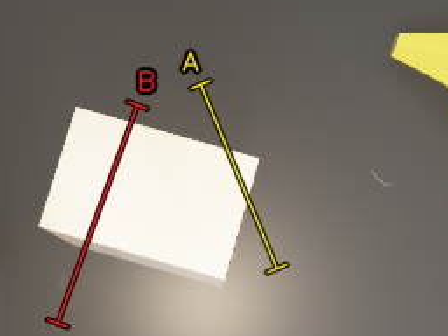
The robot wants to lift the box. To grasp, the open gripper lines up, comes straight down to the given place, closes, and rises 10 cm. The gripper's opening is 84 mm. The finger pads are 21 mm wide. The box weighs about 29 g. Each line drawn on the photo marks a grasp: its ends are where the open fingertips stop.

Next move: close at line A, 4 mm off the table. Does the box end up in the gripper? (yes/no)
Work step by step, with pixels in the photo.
Open fingertips: (200, 84) and (277, 268)
Way in: clear.
The fingers overlap it by 37 mm from their tips.
They meet a corner or a slope.
That's too steep for friction to hold.
Answer: no
